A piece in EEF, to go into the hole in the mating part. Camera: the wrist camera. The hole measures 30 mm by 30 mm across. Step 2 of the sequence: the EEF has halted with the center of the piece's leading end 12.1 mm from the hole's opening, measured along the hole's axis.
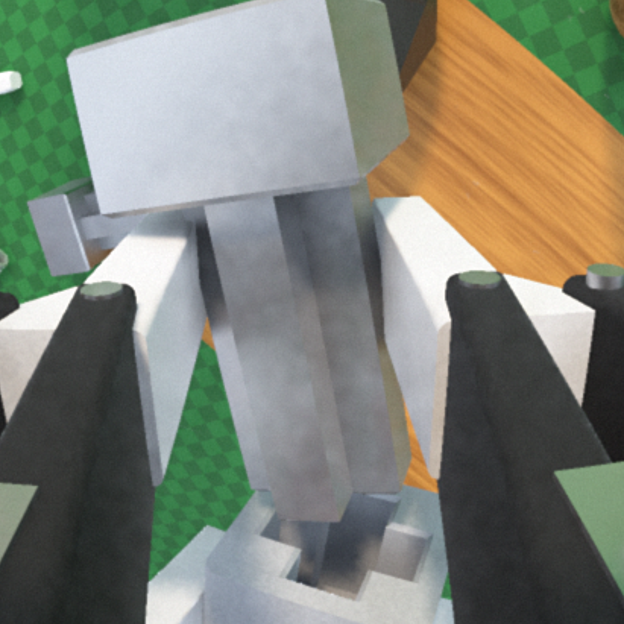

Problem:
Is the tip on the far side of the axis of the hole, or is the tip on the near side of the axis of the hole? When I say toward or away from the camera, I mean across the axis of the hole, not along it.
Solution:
far side
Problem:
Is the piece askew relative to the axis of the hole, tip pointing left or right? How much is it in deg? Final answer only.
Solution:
18° right
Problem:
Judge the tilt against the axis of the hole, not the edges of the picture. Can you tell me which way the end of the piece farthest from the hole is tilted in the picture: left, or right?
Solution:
Left
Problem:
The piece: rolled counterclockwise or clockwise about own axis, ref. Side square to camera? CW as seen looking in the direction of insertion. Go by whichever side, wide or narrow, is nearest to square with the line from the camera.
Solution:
clockwise
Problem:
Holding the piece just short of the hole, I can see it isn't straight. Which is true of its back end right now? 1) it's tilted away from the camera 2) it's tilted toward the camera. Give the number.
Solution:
1
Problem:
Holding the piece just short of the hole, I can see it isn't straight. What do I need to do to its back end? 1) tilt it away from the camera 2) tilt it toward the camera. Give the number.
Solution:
2
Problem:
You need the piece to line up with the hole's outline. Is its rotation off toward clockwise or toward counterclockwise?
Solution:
It's off toward counterclockwise.
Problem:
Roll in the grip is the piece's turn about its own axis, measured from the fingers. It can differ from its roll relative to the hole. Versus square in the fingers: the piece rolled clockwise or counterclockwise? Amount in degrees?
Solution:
20° clockwise
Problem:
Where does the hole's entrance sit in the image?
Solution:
(345, 535)
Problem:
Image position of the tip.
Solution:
(332, 480)
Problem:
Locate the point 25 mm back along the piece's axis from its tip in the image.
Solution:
(308, 359)
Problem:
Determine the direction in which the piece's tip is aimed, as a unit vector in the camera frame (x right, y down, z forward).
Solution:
[0.20, 0.96, 0.18]
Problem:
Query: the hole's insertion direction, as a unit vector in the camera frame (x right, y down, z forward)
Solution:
[-0.09, 0.95, 0.28]
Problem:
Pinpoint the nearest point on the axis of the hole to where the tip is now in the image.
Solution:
(355, 487)
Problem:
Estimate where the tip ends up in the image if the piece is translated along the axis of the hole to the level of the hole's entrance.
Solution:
(324, 527)
